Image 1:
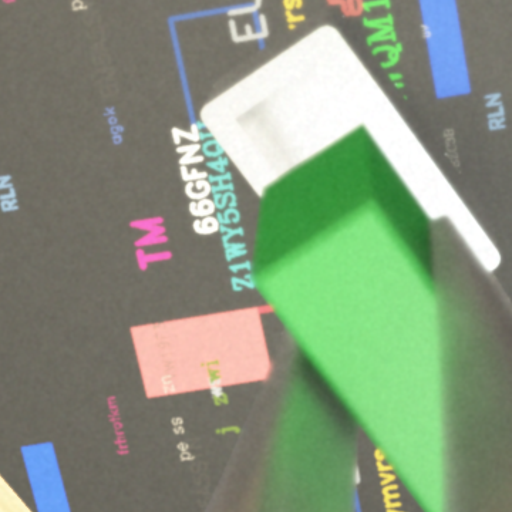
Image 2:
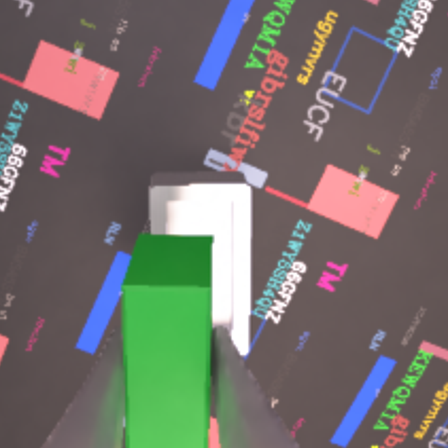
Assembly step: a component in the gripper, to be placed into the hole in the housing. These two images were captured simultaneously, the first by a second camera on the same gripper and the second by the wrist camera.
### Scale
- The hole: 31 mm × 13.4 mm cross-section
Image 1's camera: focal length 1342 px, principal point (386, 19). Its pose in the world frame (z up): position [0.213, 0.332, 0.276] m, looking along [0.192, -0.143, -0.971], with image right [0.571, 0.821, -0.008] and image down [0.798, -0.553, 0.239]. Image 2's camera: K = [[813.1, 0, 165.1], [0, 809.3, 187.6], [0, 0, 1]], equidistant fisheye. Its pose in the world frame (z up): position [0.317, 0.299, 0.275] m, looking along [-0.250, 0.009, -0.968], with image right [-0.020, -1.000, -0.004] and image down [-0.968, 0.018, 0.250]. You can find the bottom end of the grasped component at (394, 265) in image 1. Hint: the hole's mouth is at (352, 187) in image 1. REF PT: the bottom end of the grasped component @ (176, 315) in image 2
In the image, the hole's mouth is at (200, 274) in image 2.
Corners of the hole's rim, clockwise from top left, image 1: (233, 118), (323, 58), (467, 255), (379, 311)
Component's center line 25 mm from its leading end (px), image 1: (410, 376)
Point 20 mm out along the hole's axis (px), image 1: (345, 254)
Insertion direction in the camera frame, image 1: [0.01, -0.24, 0.97]
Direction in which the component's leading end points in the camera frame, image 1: [-0.05, -0.20, 0.98]
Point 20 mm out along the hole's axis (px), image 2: (204, 312)
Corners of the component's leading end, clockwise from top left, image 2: (143, 236), (210, 237), (207, 389), (145, 387)
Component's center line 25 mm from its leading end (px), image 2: (166, 383)
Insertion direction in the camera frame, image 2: [0.00, -0.25, 0.97]
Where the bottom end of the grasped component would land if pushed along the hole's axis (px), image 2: (175, 265)
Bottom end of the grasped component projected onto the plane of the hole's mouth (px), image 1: (395, 178)
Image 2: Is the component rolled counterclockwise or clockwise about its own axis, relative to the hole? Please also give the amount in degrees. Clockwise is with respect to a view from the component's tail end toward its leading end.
Clockwise, 1°
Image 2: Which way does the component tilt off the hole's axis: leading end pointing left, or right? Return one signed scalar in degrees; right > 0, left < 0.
4
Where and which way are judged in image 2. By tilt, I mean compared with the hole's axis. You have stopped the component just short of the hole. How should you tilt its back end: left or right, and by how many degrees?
Right, 4°
